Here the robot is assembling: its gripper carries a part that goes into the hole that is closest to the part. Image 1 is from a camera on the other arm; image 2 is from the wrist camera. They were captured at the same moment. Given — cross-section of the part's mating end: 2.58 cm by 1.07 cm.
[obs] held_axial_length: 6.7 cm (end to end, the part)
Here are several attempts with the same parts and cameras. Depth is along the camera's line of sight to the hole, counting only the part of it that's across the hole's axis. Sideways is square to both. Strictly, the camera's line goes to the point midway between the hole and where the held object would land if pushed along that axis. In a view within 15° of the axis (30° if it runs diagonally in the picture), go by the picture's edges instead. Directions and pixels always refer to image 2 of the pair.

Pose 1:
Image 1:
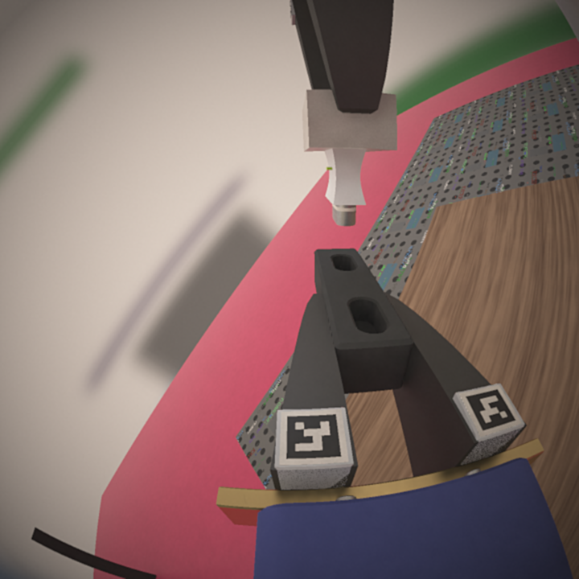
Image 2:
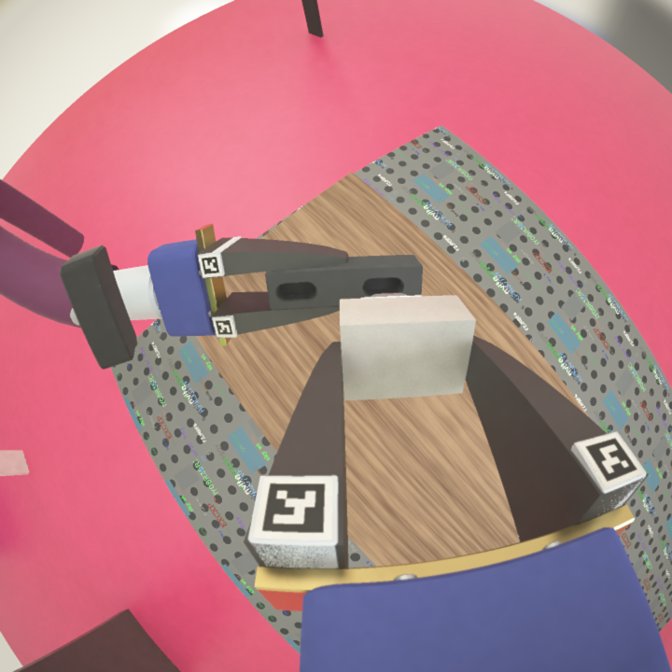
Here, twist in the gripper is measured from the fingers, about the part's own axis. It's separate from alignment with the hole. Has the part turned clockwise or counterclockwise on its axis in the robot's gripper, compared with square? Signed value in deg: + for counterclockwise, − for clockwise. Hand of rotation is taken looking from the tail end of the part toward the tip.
0
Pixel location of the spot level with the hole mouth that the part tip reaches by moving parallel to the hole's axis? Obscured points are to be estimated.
(383,286)

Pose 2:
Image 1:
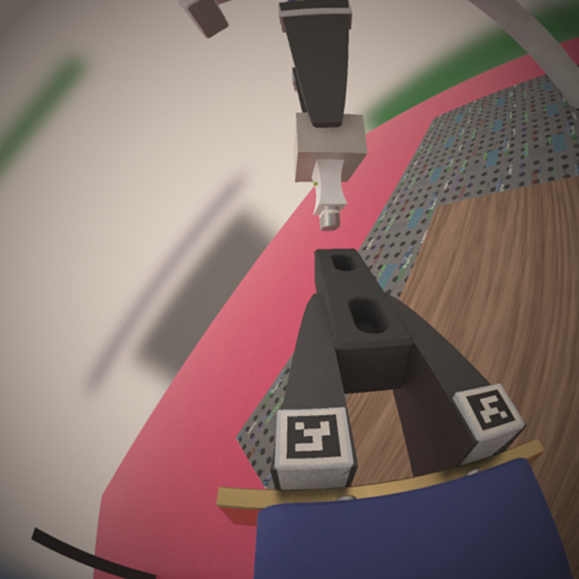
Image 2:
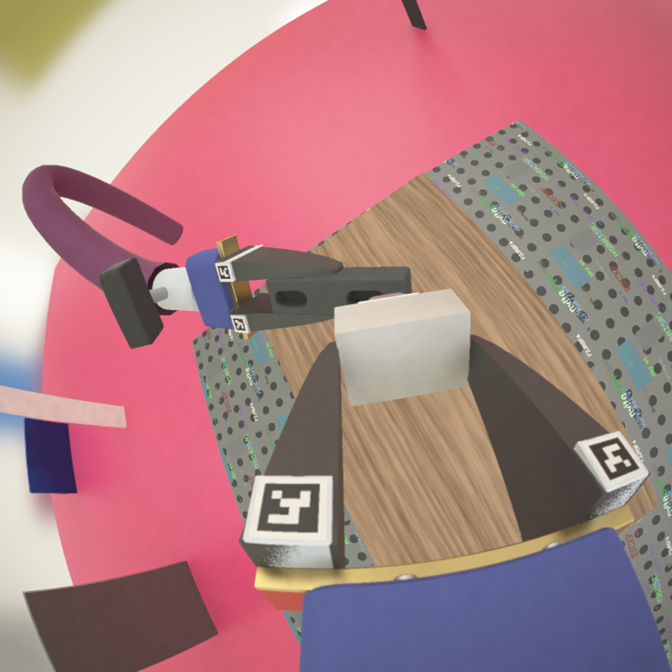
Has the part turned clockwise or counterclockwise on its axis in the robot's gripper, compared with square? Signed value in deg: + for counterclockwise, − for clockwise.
7
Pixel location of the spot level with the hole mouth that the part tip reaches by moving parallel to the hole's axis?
(392,292)

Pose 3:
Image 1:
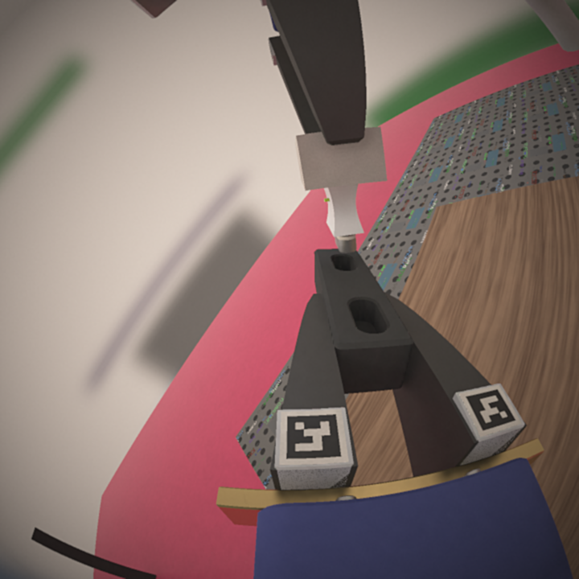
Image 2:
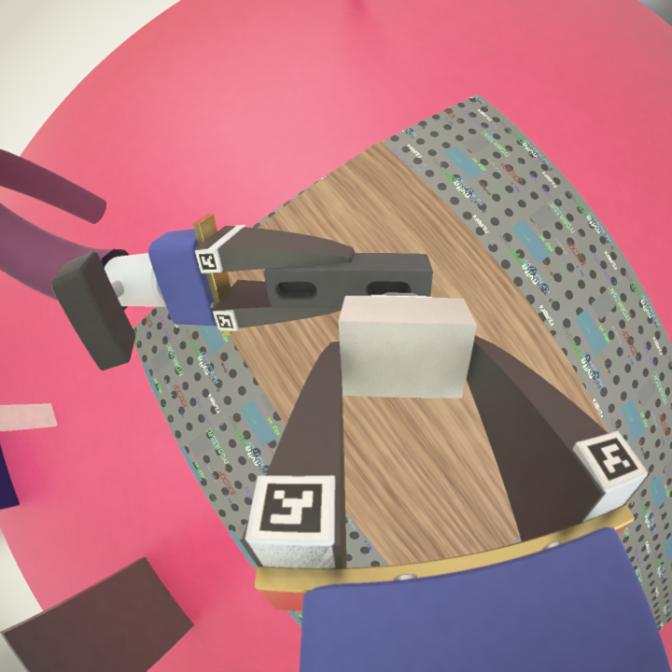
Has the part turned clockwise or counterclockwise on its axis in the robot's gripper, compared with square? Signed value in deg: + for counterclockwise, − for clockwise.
0
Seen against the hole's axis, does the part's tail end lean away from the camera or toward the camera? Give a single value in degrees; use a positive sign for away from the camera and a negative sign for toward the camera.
-7
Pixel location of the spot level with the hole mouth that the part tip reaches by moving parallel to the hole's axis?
(399,294)

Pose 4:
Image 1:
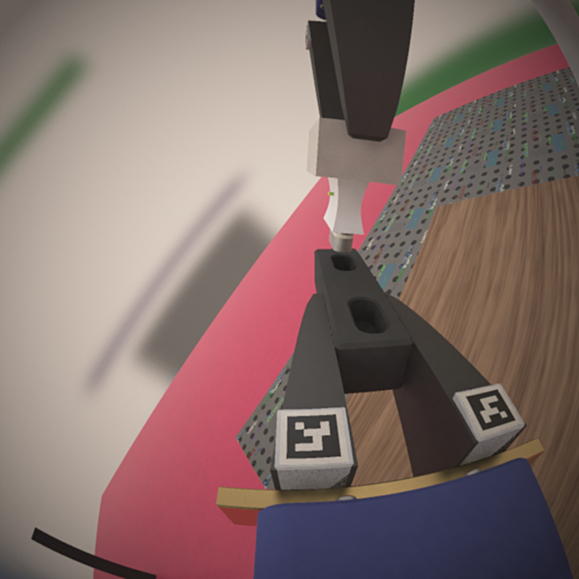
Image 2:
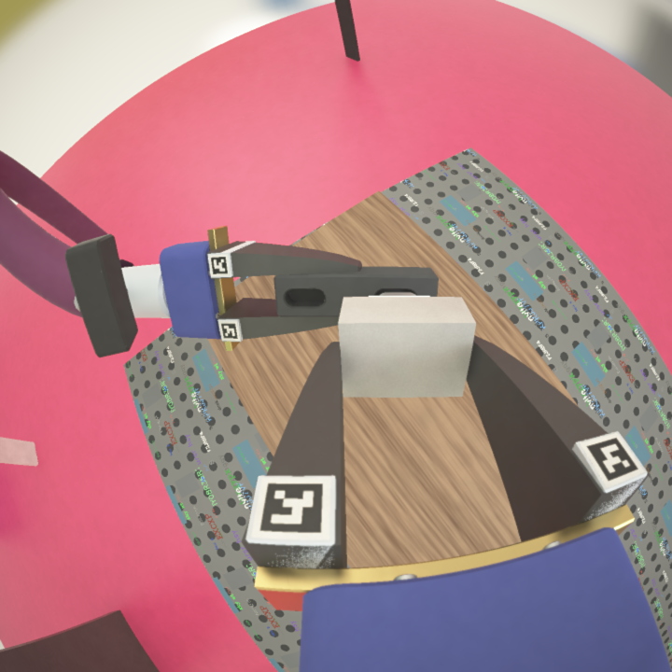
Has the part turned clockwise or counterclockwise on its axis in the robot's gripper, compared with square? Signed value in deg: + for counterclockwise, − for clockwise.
0
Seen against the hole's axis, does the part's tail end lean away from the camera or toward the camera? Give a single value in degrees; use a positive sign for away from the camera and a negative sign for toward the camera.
5
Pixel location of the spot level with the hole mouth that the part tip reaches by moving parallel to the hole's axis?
(396,295)

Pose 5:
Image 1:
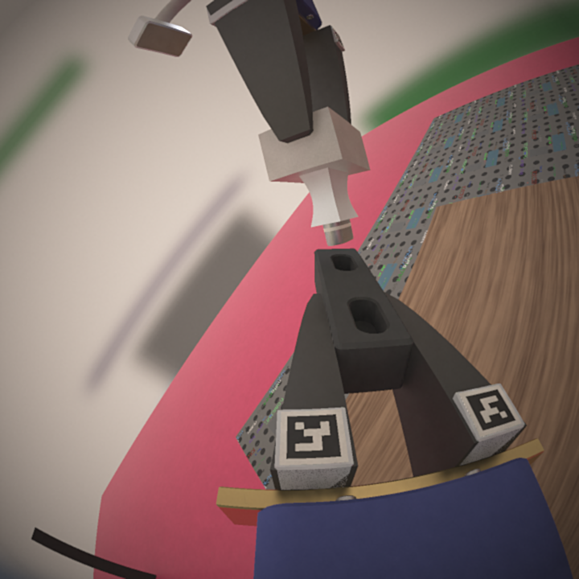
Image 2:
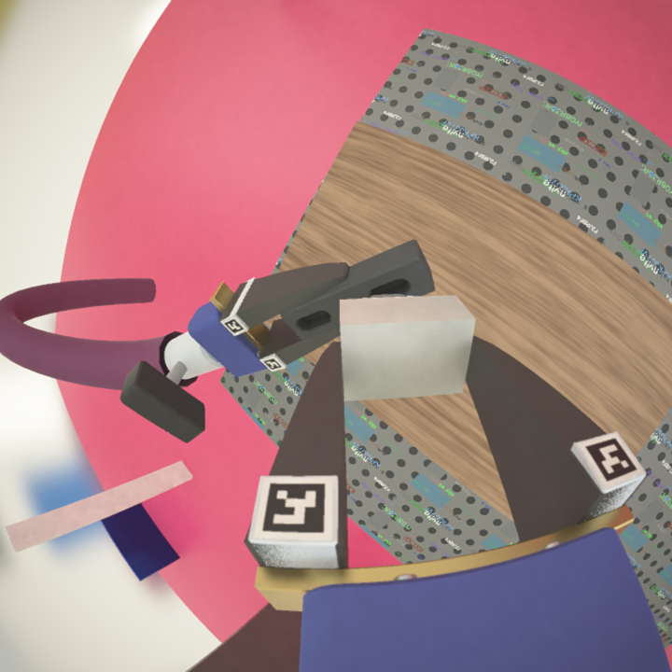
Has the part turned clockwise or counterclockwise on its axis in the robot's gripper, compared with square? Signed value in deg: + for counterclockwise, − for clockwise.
0
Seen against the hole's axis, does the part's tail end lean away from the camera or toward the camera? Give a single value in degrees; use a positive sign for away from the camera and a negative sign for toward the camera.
-15
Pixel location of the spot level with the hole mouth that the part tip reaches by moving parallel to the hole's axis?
(387,290)

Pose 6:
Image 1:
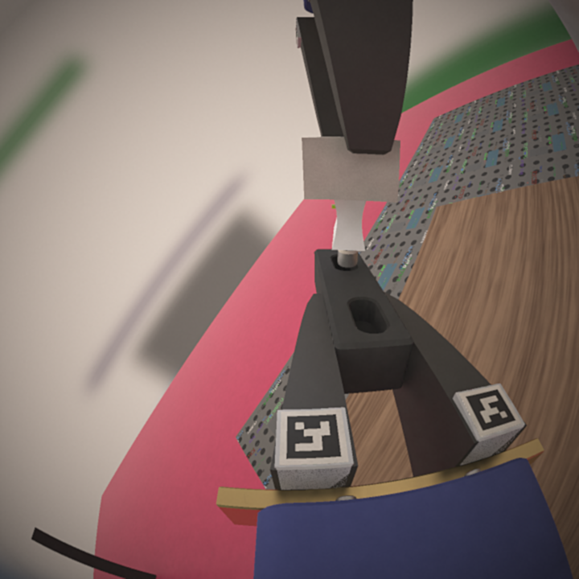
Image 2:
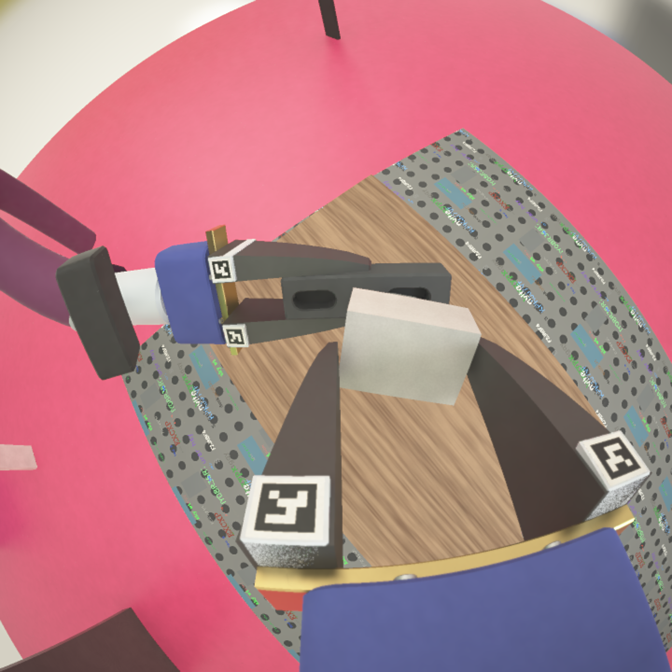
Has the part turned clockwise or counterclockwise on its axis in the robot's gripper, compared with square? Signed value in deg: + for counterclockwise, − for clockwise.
-10
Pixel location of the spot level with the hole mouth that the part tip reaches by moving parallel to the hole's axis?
(400,299)
